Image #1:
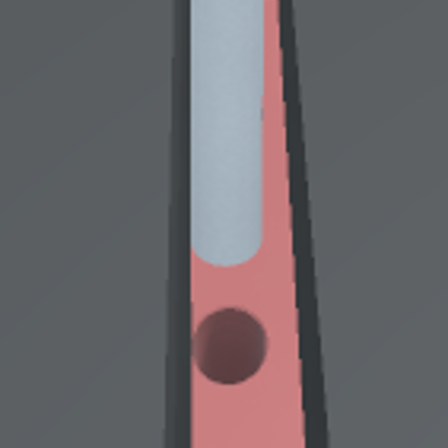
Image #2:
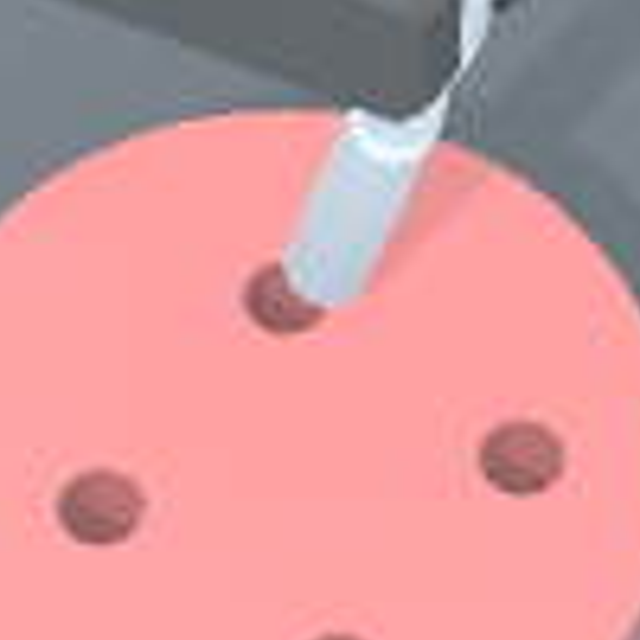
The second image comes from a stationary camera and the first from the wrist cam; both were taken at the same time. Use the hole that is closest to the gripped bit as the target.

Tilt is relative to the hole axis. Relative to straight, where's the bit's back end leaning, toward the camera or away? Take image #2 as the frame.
It's leaning toward the camera.

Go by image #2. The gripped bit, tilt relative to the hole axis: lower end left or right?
left

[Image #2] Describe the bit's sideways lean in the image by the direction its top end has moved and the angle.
Right, 9°

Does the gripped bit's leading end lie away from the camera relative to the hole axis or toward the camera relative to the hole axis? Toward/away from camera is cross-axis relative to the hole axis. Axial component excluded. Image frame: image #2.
toward

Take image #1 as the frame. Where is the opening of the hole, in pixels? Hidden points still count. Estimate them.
[228, 344]

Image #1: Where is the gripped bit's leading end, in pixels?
[225, 242]

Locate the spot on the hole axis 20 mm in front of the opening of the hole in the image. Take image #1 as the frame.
[223, 232]

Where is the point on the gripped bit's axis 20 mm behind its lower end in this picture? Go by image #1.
[225, 90]

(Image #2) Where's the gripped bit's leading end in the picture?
[324, 269]

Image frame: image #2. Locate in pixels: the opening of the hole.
[286, 295]

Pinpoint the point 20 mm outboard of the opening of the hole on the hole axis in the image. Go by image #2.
[282, 195]

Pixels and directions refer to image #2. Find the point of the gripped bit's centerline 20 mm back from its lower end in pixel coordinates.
[357, 198]

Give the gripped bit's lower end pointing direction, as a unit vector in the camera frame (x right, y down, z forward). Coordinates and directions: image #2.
[-0.17, 0.31, 0.93]

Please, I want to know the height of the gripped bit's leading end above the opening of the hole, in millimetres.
10.7 mm

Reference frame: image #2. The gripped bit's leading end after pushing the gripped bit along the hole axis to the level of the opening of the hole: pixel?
[325, 321]

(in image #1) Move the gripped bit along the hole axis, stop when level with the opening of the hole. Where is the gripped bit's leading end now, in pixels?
[228, 300]

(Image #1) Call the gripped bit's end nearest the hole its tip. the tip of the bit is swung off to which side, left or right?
left
